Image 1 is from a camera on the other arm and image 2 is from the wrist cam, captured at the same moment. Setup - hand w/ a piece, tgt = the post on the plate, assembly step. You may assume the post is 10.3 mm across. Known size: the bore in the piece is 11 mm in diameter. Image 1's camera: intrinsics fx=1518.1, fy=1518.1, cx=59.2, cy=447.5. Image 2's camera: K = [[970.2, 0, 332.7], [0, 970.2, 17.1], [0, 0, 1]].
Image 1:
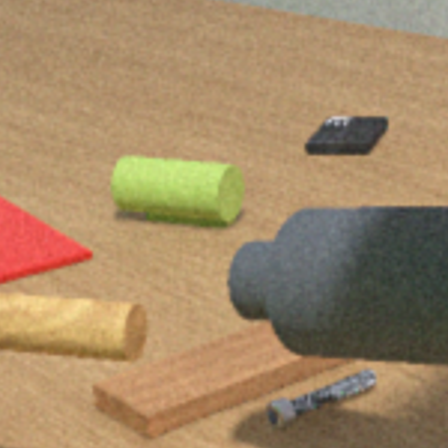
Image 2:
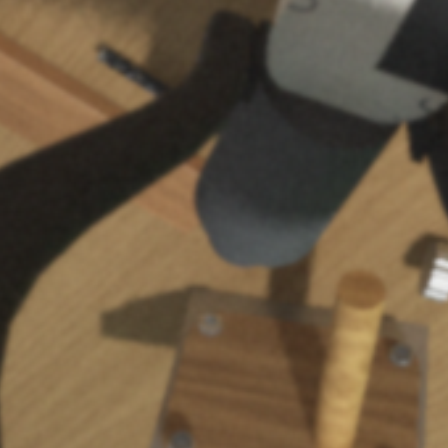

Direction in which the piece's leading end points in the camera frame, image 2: [-0.35, 0.62, 0.70]
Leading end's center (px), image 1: (251, 280)
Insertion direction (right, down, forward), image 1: [-0.89, -0.11, 0.44]
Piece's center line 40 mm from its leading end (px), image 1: (444, 286)
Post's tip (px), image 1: (135, 333)
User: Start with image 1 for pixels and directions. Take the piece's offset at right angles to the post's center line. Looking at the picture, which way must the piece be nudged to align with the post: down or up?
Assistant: Down
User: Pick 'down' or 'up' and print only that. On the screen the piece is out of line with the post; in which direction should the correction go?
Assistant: down
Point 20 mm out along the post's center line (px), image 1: (244, 342)
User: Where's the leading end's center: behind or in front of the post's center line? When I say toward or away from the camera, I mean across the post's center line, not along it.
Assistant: Behind
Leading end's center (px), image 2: (241, 234)
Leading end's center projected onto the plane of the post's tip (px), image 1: (191, 277)
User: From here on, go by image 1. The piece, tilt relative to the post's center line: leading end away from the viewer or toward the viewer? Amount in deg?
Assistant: Away, 17.7 degrees
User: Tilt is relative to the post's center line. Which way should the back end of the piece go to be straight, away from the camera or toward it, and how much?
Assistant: Away from the camera, 17.7 degrees.
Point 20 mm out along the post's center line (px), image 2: (374, 227)
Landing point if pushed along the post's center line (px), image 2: (238, 271)
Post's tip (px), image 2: (361, 289)
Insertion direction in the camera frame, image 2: [-0.10, 0.79, 0.61]
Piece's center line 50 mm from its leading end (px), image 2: (325, 95)
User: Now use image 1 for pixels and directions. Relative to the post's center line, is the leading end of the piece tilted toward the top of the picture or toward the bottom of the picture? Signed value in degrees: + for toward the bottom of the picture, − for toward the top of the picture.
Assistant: 1.3
